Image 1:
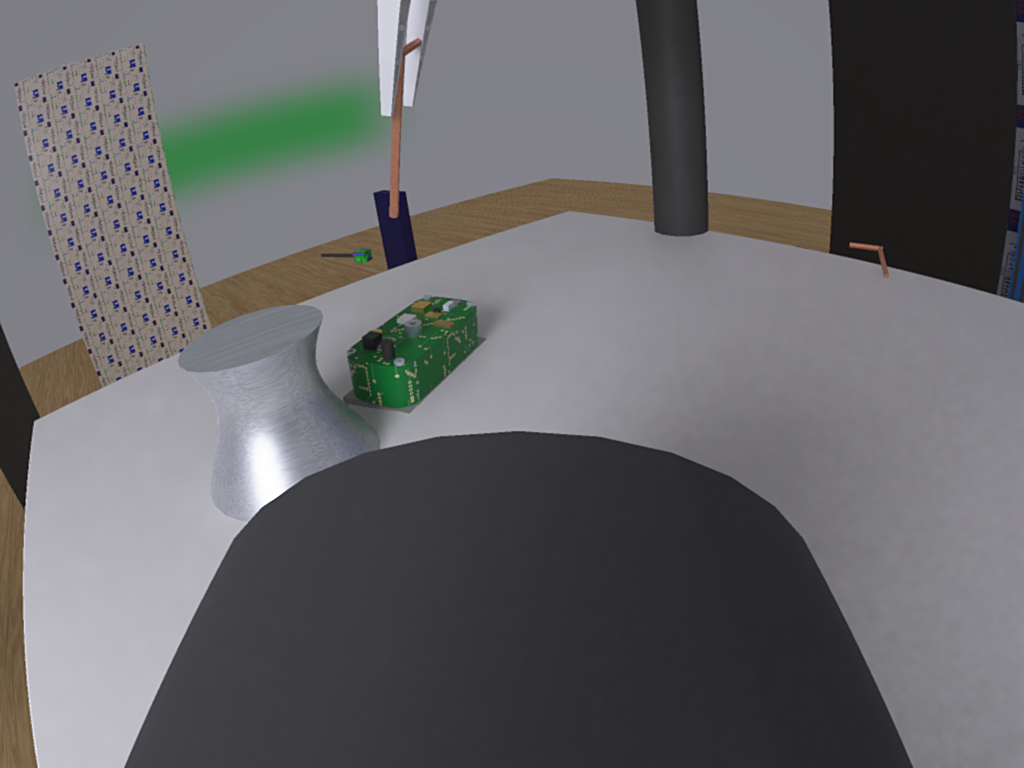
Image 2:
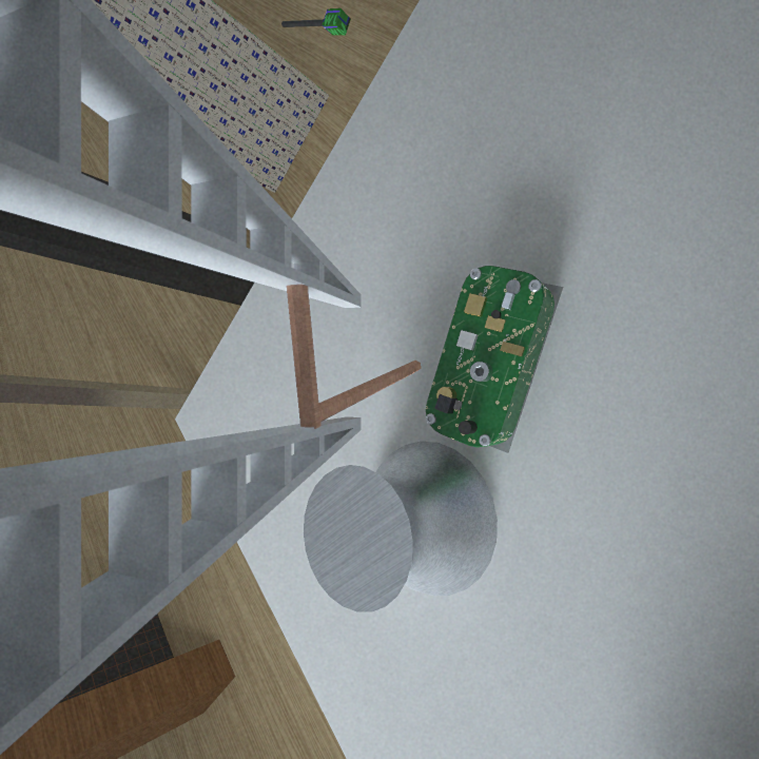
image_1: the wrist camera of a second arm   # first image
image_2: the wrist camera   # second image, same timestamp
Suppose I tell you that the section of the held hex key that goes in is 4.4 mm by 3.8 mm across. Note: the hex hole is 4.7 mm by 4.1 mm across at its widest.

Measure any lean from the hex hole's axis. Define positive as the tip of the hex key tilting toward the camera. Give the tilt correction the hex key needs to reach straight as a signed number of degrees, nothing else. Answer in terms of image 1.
15
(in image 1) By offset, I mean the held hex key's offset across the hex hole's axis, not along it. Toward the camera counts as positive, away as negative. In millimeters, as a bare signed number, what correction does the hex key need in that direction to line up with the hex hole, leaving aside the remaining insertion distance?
-0.8
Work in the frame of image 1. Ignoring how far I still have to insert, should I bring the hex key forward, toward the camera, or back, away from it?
I should bring it back.
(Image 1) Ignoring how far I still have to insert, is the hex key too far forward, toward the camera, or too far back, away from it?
It's too far forward.
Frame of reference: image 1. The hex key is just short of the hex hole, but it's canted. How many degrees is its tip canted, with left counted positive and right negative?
+6°
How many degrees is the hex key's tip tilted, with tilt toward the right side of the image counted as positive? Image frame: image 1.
-6°
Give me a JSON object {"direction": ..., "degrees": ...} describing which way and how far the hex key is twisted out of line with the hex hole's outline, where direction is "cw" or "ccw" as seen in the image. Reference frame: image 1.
{"direction": "ccw", "degrees": 18}
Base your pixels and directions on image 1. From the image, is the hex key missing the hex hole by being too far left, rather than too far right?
Yes
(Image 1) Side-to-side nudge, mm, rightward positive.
3.6 mm
